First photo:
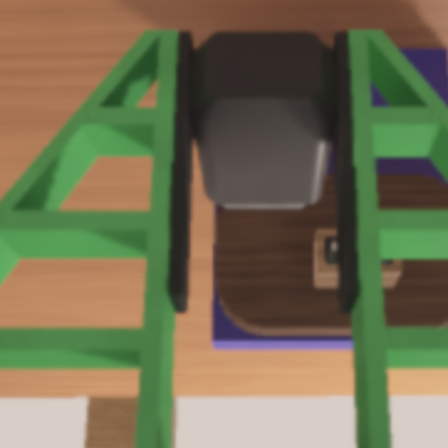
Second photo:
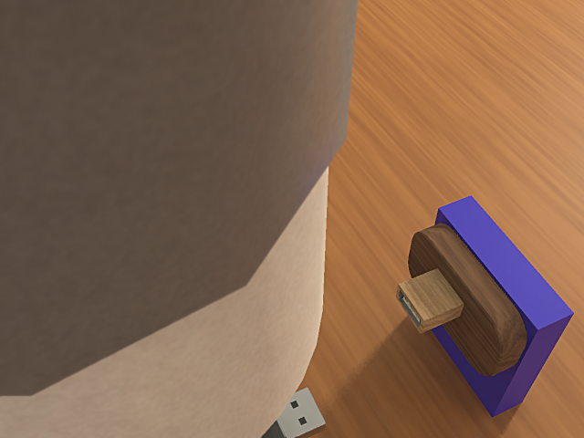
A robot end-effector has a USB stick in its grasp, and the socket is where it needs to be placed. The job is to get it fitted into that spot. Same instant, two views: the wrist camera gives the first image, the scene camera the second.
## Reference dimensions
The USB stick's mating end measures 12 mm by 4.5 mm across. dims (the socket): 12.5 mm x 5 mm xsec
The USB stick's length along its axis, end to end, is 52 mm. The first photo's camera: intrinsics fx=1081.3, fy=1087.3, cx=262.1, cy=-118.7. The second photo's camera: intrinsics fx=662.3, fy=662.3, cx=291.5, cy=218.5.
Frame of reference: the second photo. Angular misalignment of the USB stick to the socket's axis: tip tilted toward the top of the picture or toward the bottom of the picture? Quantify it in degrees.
0°
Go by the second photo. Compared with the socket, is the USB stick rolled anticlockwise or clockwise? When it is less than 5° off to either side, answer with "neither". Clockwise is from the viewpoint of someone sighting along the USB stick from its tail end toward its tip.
neither
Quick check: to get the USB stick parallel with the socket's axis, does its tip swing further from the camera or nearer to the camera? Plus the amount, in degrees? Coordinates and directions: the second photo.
0°
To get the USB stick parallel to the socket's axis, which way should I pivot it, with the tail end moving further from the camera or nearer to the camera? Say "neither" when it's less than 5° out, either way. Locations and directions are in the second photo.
neither
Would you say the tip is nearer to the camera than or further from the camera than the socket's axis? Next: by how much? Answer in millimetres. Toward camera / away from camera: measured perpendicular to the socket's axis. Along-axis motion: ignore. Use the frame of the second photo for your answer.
Nearer, 7.1 mm
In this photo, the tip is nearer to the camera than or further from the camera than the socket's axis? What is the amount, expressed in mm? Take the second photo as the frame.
Nearer, 7.1 mm
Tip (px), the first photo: [263, 192]
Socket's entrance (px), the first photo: [358, 250]
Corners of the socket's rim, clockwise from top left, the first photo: [324, 236], [392, 236], [394, 264], [324, 264]
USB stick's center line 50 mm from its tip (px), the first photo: [263, 71]
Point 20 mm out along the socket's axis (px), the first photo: [367, 224]
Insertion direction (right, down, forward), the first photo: [0.01, 0.51, 0.86]
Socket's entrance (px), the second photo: [409, 308]
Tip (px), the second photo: [316, 407]
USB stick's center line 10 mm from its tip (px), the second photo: [284, 422]
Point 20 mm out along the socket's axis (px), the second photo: [353, 332]
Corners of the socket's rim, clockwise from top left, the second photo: [399, 289], [421, 320], [418, 328], [398, 298]
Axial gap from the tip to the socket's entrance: 40.9 mm
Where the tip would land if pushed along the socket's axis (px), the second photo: [439, 352]
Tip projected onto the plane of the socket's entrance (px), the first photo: [265, 251]
